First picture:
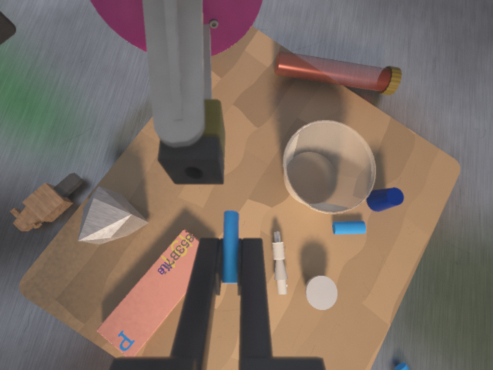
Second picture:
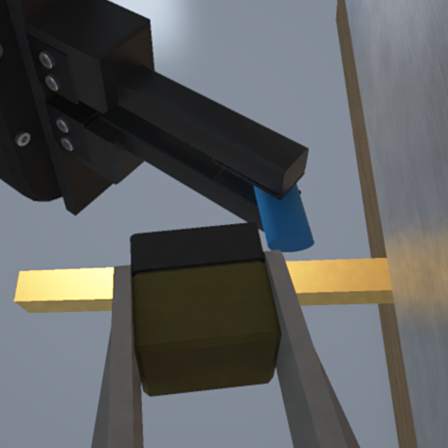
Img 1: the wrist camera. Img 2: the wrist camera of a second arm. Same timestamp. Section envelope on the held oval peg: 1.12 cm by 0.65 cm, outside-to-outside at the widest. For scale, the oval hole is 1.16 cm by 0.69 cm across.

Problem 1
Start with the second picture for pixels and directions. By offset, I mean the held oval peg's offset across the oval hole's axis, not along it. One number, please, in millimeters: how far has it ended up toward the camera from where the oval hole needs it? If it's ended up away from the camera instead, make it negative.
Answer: -16 mm
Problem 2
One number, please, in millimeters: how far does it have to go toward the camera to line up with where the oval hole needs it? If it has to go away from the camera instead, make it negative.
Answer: +16 mm
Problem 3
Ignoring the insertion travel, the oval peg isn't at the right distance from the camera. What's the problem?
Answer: It's too far from the camera.
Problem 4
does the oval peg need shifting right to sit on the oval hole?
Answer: no
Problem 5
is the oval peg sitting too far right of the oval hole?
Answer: yes
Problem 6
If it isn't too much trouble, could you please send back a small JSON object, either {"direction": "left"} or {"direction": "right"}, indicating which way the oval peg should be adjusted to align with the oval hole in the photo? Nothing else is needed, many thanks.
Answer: {"direction": "left"}
